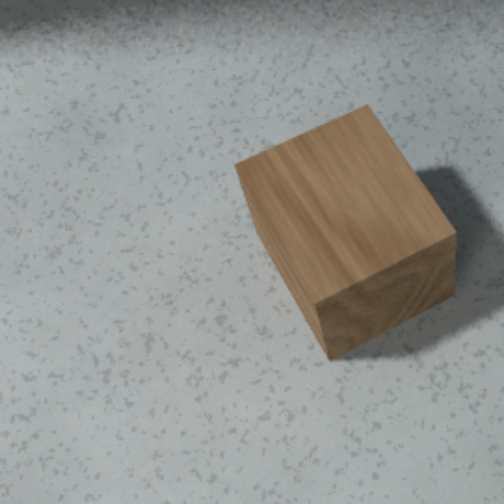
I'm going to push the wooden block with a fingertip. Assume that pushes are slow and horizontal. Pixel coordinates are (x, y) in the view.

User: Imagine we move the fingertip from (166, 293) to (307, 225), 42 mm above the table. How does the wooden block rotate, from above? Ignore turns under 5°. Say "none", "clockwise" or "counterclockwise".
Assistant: none
